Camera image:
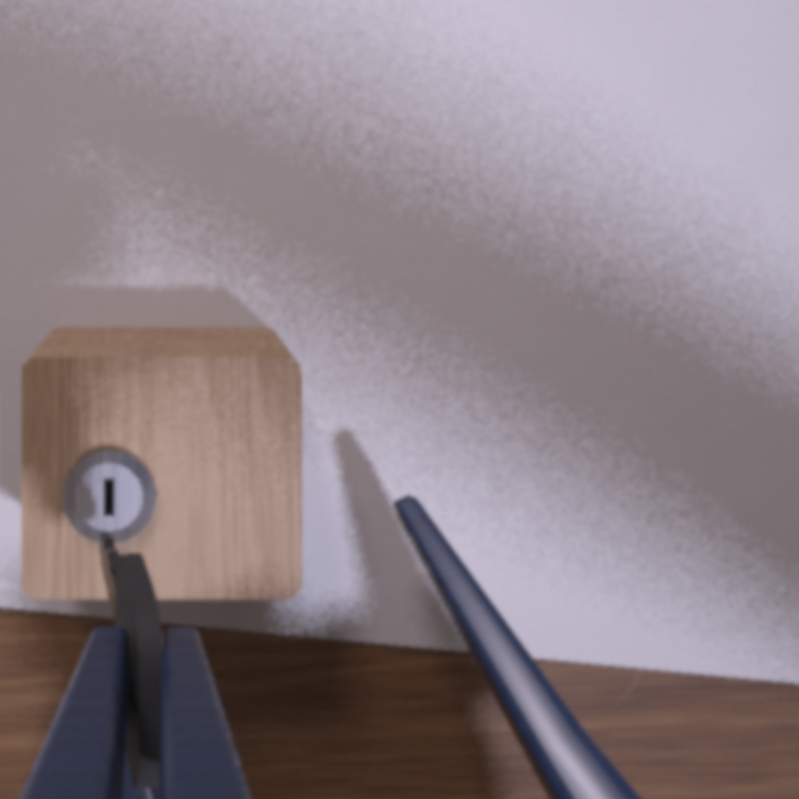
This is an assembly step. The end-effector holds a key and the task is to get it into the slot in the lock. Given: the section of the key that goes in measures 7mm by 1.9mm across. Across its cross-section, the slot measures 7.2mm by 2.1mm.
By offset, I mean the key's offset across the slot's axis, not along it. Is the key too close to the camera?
No.
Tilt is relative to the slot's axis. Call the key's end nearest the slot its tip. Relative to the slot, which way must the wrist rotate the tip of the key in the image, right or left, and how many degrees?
Right, 10 degrees
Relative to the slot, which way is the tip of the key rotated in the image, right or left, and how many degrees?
Left, 10 degrees
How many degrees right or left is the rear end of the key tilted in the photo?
10° right.
